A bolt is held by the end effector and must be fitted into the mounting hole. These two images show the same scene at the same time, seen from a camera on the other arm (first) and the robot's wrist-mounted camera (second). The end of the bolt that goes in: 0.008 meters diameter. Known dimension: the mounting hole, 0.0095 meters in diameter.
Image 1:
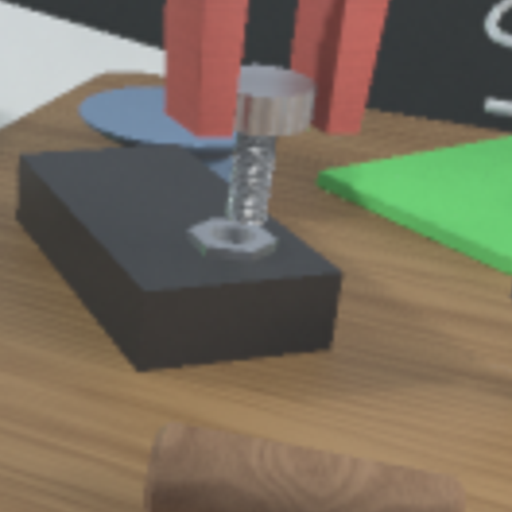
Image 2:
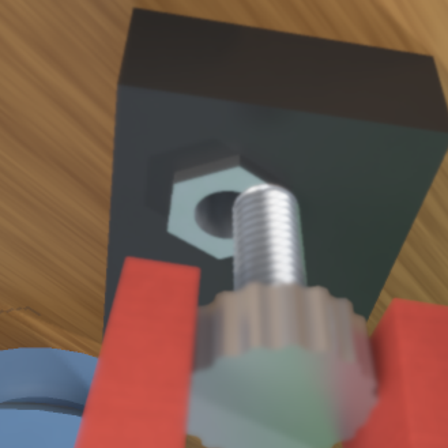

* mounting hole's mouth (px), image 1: (232, 234)
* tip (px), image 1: (245, 217)
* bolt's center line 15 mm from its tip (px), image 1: (255, 146)
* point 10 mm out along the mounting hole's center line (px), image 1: (238, 189)
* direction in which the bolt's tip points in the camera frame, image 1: [-0.03, 0.89, 0.46]
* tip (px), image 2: (265, 207)
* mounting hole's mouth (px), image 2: (228, 215)
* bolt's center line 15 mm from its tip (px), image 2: (271, 302)
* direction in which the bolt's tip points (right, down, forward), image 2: [-0.05, -0.69, 0.72]
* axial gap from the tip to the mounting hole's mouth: 8.1 mm
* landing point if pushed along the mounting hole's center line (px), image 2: (265, 162)
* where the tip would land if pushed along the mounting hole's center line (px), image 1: (241, 255)
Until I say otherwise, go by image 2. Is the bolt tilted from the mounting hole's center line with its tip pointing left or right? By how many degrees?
2 degrees left
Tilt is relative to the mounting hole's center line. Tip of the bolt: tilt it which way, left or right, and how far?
2° to the right
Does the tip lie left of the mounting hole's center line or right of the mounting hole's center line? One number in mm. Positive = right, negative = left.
4.7
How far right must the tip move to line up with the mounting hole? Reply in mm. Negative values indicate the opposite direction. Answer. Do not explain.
-4.7
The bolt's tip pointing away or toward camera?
away
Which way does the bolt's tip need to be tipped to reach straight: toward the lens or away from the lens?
Toward the lens, by 3°.
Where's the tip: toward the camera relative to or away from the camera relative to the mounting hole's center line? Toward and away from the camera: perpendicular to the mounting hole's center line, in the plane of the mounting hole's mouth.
toward
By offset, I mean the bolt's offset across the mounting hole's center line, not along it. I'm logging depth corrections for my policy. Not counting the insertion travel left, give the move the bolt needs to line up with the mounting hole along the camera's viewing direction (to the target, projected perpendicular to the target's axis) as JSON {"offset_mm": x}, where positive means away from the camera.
{"offset_mm": 9.7}
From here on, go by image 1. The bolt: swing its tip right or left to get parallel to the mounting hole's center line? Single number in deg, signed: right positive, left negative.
0
